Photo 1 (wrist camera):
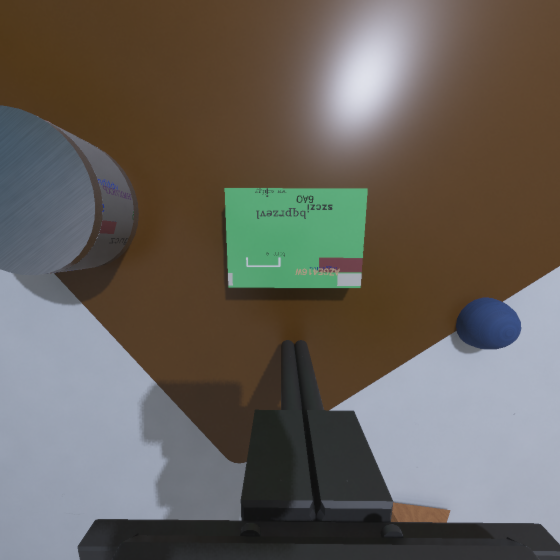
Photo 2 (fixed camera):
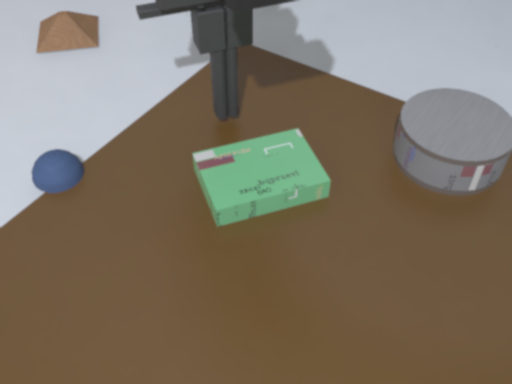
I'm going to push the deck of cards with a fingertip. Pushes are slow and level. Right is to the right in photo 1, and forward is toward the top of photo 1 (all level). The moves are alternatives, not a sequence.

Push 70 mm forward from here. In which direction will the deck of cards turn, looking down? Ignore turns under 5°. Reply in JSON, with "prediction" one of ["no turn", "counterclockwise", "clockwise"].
{"prediction": "no turn"}

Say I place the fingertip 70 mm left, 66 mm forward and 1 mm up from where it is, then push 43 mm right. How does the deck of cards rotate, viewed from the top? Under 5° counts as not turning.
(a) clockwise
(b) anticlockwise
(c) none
b

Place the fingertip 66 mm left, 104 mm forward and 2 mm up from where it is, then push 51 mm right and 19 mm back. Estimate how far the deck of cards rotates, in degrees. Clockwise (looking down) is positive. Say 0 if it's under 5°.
0

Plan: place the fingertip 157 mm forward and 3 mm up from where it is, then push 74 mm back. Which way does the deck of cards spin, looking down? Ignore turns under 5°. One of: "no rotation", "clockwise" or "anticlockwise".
no rotation

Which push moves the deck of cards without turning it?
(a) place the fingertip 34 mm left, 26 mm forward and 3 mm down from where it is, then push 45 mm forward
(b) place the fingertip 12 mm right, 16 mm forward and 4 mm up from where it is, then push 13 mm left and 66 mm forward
(b)

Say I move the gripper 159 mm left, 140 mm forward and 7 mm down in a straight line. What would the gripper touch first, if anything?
The deck of cards

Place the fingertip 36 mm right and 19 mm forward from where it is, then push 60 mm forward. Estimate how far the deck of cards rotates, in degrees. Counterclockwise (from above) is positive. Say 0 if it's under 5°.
32

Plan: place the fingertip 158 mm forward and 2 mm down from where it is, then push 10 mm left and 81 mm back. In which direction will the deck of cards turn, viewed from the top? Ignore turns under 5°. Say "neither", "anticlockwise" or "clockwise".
anticlockwise

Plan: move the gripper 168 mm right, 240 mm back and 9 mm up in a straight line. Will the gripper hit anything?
Yes

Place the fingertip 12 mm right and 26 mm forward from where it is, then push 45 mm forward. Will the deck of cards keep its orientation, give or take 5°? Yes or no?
No
